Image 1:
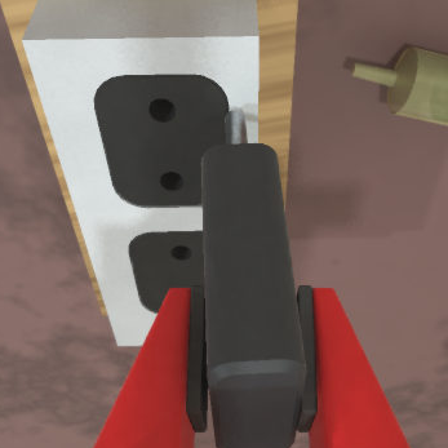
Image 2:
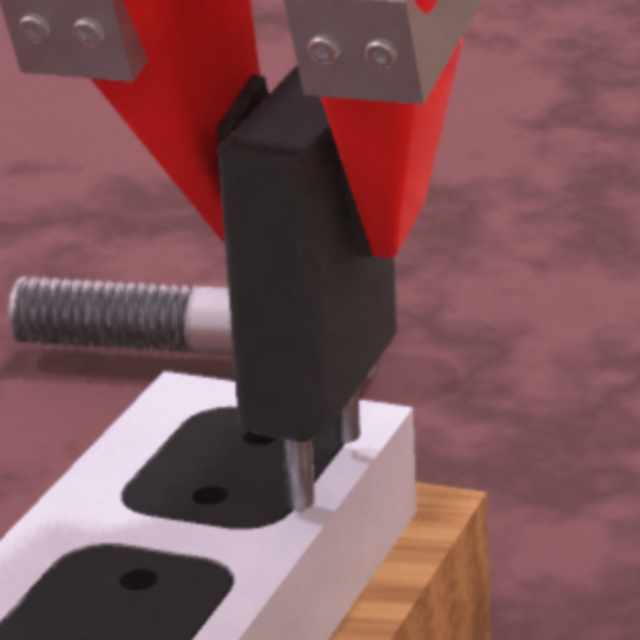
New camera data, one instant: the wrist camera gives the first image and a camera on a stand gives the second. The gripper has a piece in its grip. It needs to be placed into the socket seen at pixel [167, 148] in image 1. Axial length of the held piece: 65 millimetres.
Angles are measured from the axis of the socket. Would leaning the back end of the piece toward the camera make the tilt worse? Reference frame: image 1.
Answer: No
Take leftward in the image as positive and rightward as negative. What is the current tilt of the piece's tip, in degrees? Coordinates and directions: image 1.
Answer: 2°
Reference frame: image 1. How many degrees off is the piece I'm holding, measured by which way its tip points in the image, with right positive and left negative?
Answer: -2°
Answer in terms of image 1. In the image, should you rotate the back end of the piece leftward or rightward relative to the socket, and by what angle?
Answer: Leftward, 2°
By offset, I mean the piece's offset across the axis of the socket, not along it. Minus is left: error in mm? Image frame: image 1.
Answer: 15.3 mm
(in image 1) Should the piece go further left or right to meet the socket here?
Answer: left
